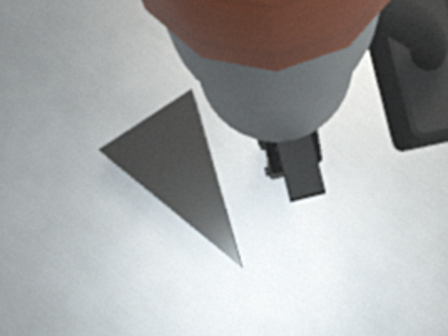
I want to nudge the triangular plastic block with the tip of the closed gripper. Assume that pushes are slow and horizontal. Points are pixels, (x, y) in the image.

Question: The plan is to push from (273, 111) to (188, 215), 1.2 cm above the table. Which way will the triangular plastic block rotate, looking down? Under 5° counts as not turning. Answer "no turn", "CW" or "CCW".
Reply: CW
